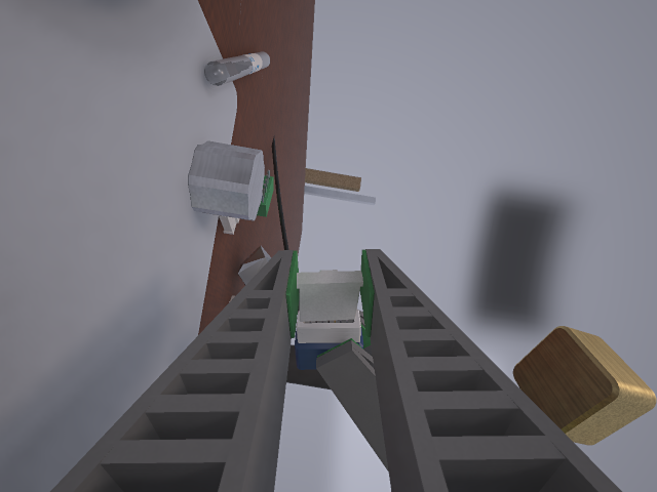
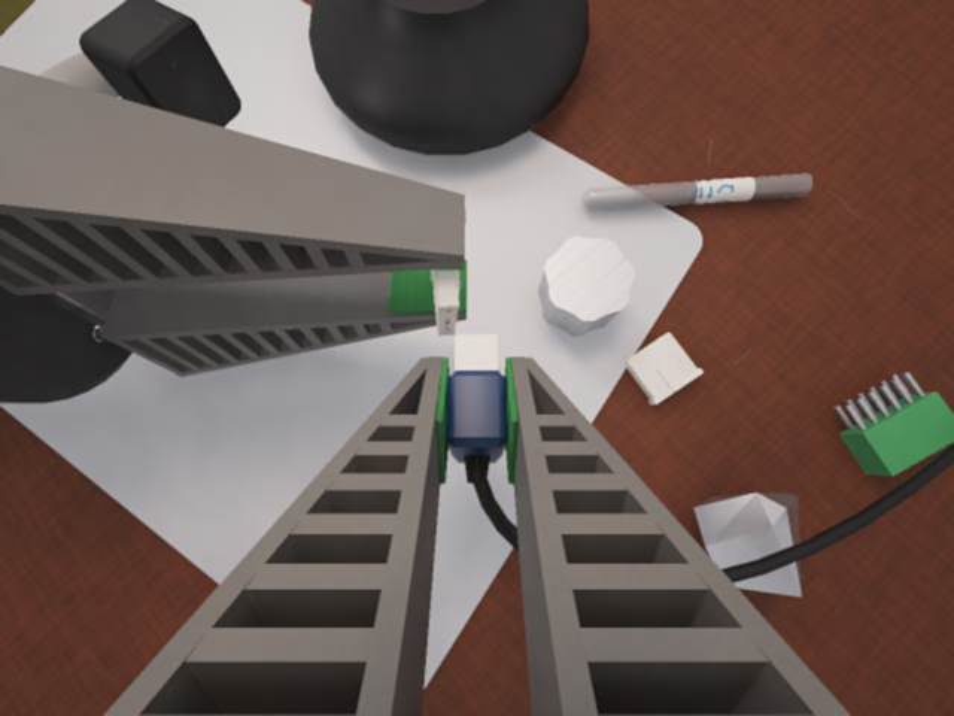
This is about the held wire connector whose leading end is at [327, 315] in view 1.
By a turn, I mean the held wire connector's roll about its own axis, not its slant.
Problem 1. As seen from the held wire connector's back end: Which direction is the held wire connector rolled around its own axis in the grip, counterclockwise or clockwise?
Counterclockwise
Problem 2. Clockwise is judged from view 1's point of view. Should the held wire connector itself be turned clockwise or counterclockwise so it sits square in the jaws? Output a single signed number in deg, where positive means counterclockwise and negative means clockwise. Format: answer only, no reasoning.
-5
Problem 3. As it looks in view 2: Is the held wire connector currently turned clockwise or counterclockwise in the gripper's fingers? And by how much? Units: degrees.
Clockwise, 5 degrees
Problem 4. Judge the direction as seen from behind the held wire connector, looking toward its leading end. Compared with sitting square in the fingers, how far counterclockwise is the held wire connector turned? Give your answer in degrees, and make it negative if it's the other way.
5
